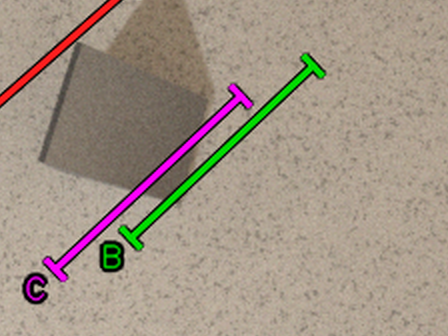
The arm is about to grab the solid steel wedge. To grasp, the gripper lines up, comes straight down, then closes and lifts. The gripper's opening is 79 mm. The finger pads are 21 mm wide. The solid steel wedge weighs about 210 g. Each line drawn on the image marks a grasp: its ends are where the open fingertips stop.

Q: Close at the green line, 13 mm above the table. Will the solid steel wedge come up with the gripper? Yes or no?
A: No
